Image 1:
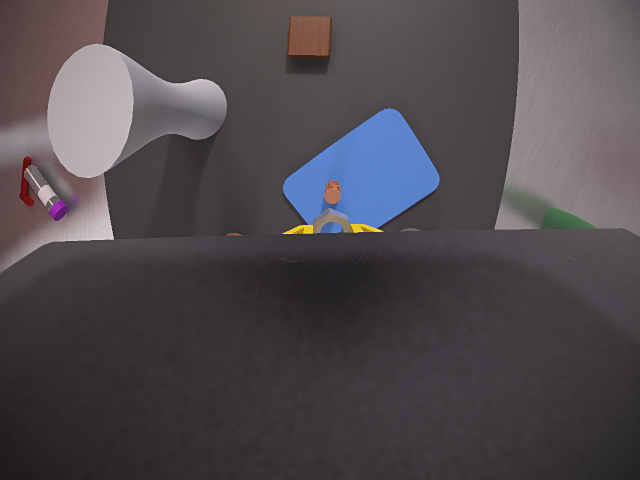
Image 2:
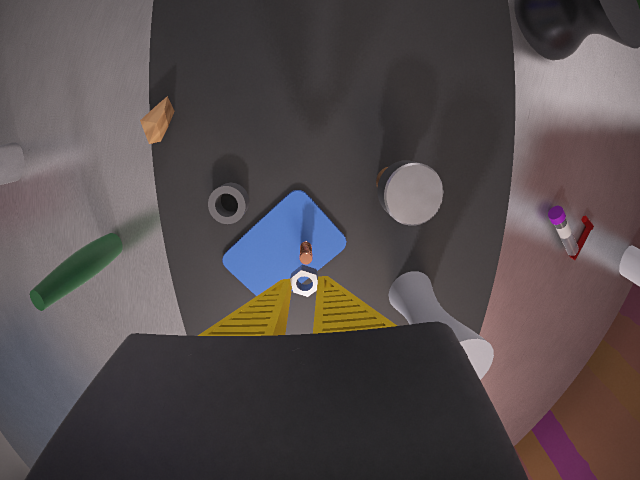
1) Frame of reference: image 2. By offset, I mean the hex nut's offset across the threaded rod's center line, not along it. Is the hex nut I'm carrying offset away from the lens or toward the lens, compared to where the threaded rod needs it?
It's offset toward the lens.
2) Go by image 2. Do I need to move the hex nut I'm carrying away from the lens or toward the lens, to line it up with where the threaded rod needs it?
I need to move it away from the lens.
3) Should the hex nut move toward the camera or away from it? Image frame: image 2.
away
